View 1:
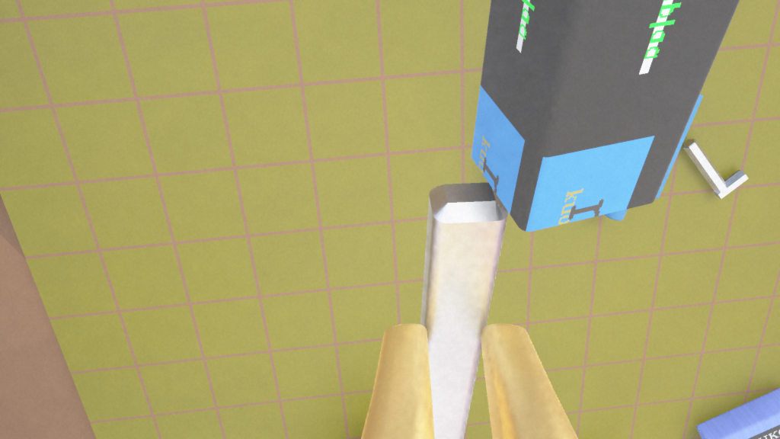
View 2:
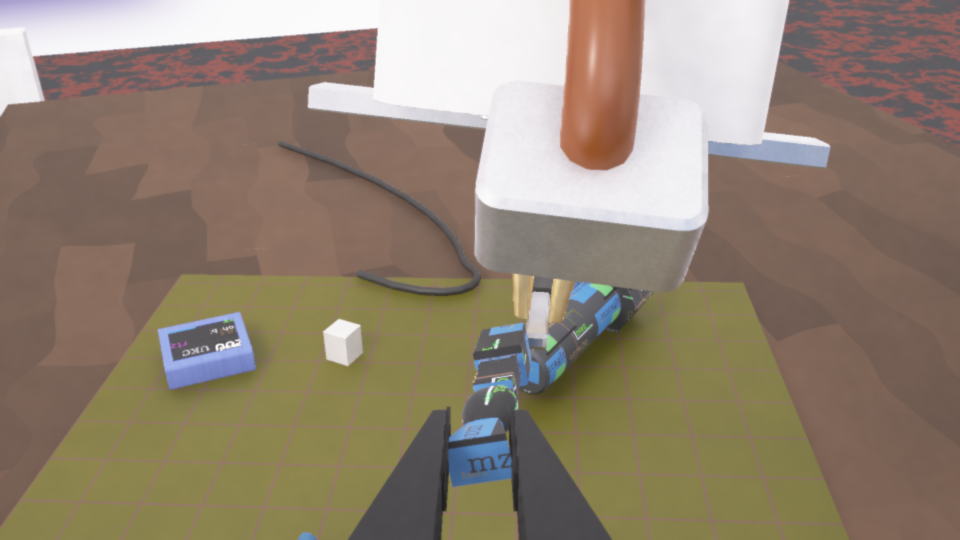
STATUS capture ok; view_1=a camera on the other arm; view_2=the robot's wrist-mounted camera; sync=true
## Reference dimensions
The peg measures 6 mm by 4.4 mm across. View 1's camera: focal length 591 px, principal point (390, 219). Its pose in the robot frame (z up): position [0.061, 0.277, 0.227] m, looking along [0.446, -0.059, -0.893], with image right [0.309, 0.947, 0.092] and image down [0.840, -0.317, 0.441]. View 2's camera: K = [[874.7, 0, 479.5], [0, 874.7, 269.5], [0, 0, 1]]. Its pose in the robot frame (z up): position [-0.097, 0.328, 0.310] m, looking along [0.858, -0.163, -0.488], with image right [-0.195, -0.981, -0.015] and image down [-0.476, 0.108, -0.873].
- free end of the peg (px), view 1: (469, 192)
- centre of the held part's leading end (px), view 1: (558, 178)
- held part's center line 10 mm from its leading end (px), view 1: (588, 66)
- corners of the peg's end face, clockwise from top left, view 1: (443, 184), (490, 182), (495, 200), (447, 202)
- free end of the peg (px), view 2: (535, 342)
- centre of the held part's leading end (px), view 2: (506, 344)
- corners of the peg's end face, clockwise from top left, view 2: (528, 337), (542, 338), (542, 347), (527, 346)
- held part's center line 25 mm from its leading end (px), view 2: (498, 375)
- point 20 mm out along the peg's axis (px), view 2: (532, 366)
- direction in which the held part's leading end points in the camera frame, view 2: [0.10, -0.20, 0.98]
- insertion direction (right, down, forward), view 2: [0.10, -0.20, 0.98]
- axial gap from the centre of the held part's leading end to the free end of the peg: 0.2 mm
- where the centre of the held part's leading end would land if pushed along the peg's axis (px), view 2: (506, 344)
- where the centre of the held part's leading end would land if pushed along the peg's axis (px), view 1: (558, 180)
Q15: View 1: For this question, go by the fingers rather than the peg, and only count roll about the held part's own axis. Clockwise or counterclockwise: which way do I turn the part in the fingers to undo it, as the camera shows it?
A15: clockwise
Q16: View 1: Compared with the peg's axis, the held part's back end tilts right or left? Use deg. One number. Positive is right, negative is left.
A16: 0
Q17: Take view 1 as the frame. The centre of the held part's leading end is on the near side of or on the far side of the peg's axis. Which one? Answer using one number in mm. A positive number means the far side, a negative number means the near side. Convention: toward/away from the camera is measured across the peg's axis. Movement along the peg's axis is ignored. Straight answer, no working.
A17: 3.4
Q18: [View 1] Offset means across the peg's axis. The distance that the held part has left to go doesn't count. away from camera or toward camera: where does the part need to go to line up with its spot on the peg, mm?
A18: toward camera, 3.4 mm
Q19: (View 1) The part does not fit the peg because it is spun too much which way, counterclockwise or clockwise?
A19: counterclockwise
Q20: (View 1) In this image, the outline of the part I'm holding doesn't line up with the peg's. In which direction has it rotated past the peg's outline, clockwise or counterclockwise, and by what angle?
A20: Counterclockwise, 14°.
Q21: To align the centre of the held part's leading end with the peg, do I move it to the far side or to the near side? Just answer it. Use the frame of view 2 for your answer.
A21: near side
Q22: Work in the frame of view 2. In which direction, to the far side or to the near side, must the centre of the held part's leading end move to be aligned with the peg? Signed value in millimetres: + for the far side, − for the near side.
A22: -1.8
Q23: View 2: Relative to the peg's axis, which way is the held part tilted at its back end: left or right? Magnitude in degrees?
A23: 0 degrees
